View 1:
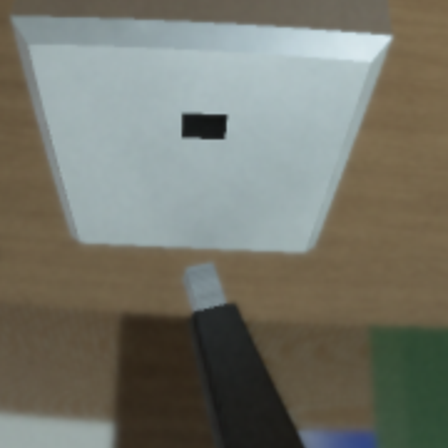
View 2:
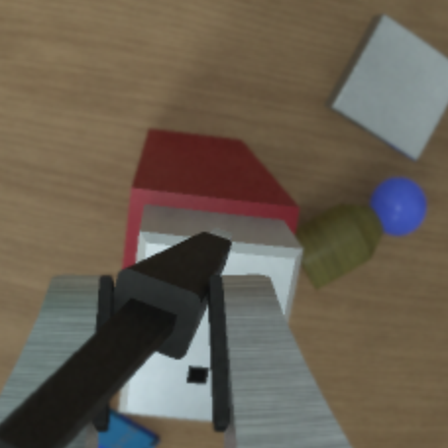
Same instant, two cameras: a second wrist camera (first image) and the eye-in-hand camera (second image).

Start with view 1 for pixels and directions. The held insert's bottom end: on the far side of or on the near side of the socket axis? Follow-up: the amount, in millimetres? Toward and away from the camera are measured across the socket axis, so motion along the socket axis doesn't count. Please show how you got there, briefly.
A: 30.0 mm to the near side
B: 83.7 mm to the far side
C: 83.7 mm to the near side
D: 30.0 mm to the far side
View 1: tip at (197, 270), socket at (204, 126)
View 2: tip at (221, 239), socket at (197, 375)
Let g be the gap along the axis, d the offset away from view 1's camera, and s the offset to the right in view 1
s ≈ 0.0 mm
In view 1 it looks 18.2 mm out along the axis: 0.83 g + 0.56 d = 18.2
In view 2 it looks -24.0 mm out along the axis: 0.52 g - 0.83 d - 0.18 s = -24.0
Solving: g = 1.7 mm, d = 30.0 mm
Answer: D
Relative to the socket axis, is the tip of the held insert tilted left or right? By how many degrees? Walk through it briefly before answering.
Tip at (197, 270)
20 mm back along its center line: (247, 418)
If it were straight, that would be at (192, 425)
The difference has a component of 54.4 px right
At about 8.47 px/mm, that's 54.4 / 8.47 = 6.4 mm
Its tail end leans asin(6.4 / 20) = 19° that way, so its tip points left
Answer: left, 19 deg
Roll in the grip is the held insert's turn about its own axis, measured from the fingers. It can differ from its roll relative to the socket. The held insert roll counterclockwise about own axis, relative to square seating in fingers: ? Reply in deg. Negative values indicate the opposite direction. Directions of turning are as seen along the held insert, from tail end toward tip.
-14
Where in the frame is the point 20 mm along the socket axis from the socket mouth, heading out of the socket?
(195, 334)
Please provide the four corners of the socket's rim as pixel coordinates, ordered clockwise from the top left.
(182, 112), (227, 115), (225, 139), (181, 137)
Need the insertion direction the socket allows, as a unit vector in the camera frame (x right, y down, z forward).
[-0.01, -0.88, 0.48]
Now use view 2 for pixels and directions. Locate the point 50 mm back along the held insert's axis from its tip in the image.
(106, 361)
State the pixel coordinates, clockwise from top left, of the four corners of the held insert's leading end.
(214, 227), (233, 233), (228, 251), (209, 245)
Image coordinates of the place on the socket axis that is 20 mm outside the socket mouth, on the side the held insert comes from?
(202, 433)
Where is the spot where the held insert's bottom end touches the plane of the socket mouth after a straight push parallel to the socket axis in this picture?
(220, 236)
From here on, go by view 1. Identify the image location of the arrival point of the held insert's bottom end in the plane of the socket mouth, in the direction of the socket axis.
(197, 257)
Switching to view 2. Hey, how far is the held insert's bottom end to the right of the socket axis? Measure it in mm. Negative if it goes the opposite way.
8.3
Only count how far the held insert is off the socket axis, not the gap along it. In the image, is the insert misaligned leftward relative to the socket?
No
